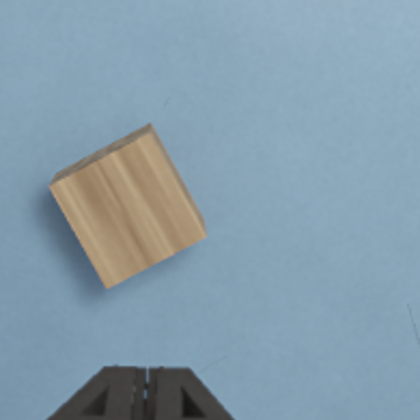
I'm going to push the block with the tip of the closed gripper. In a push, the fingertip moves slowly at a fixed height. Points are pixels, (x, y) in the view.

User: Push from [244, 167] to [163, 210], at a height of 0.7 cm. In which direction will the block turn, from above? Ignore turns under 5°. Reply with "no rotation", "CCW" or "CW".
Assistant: CW
